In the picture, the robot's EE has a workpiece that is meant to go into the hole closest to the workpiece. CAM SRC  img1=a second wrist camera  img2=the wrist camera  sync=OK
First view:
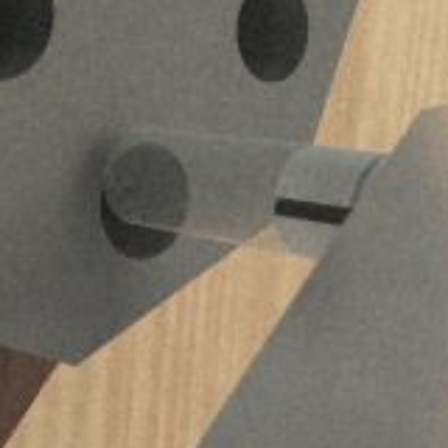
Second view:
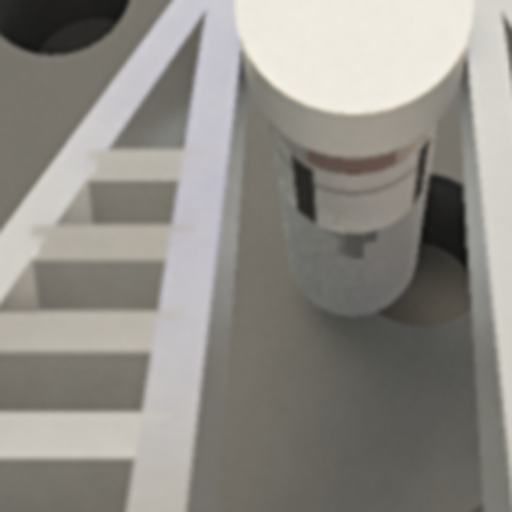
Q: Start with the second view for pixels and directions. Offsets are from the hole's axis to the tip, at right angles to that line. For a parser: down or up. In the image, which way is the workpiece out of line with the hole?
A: down

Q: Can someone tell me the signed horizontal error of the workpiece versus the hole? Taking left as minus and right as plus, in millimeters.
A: -7.6 mm

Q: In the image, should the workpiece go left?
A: No
